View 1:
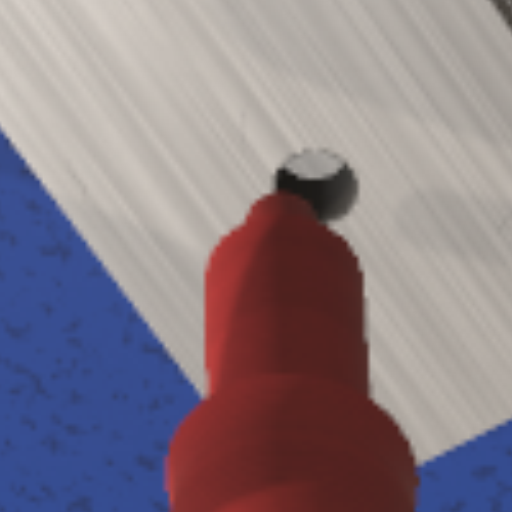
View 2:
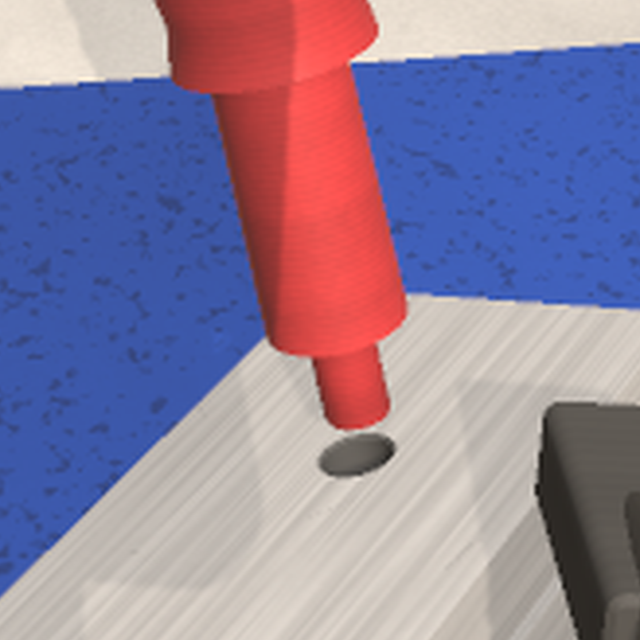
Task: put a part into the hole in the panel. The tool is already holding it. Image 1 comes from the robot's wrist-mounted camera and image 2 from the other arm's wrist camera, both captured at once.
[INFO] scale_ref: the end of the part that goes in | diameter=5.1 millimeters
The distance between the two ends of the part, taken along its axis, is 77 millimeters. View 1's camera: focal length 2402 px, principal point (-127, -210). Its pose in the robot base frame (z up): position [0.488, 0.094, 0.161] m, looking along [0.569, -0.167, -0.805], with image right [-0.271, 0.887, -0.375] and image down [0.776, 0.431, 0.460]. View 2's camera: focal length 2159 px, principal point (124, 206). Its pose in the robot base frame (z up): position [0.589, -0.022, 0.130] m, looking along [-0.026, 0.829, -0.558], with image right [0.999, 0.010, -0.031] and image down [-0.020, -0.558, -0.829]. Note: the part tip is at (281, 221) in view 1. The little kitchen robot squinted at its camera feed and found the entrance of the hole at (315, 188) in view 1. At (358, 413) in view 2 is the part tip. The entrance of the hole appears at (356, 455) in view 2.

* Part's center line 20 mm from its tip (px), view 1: (287, 384)
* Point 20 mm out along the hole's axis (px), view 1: (324, 332)
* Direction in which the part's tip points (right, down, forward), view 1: [0.14, -0.35, 0.92]
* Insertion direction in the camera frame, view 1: [0.14, -0.32, 0.94]
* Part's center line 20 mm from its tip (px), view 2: (302, 175)
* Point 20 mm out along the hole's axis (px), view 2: (293, 228)
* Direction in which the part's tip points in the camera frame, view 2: [0.24, 0.89, 0.38]
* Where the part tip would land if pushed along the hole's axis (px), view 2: (373, 467)
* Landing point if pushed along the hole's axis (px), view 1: (280, 189)
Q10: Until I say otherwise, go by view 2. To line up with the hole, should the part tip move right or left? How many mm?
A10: Left, 1.0 mm
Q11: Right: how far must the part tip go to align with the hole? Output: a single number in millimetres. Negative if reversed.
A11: -1.0
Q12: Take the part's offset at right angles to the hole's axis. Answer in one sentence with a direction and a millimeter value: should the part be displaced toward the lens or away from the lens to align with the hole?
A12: It should be displaced 2.3 mm away from the lens.
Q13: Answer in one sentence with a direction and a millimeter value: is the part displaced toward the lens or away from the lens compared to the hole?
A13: It is displaced 2.3 mm toward the lens.
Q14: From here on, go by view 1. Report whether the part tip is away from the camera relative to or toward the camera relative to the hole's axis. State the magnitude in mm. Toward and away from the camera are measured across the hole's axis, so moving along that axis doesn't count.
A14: Away, 0.1 mm
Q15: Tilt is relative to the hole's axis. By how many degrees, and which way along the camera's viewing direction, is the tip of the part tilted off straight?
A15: 2° toward the camera
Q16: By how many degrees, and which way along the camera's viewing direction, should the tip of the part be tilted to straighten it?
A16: 2° away from the camera
